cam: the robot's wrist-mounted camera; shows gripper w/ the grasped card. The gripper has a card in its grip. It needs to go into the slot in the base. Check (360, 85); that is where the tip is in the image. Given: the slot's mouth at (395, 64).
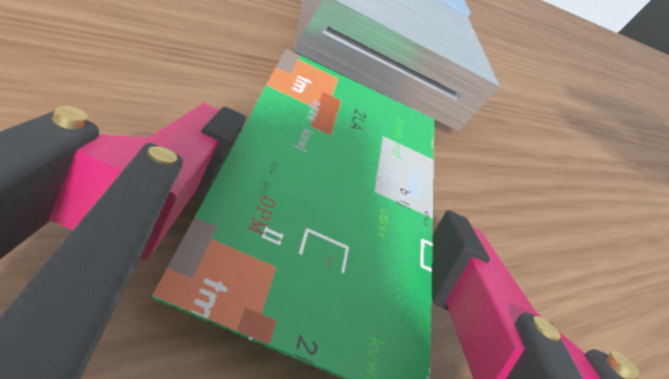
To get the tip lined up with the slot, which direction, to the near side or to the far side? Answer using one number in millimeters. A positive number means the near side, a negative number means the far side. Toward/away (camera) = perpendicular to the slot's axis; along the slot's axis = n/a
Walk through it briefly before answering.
Tip at (360, 85), slot at (395, 64)
Gap along the axis ≈ 13.1 mm
Pushed straight in, it lands at (359, 63)
Its miss has a component of 4.2 px to the near side
Scale that way ≈ 2.41 px/mm
Offset = 4.2 / 2.41 = 1.7 mm
So: -1.7

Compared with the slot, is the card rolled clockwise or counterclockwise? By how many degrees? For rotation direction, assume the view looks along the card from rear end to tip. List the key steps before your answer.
Across its tip, its midline runs from (289, 51) to (429, 117)
Matched to the slot, that would run from (292, 45) to (425, 122)
So it's rolled about 6° counterclockwise
So: 6 deg counterclockwise

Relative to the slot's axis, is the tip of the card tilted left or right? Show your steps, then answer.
Tip at (360, 85)
50 mm back along its center line: (331, 201)
If it were straight, that would be at (364, 204)
The difference has a component of 32.4 px left
At about 4.16 px/mm, that's 32.4 / 4.16 = 7.8 mm
Its rear end leans asin(7.8 / 50) = 9° that way, so its tip points right
So: right

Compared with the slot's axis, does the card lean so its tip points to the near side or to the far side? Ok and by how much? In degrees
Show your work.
If it were straight, the card would be seen about 35° from end-on
It's seen about 35° from end-on
Its rear end leans 35 - 35 = 0°
So: 0 deg
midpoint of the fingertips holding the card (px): (335, 189)
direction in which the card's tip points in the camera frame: [0.18, -0.53, 0.83]
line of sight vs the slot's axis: 33 deg
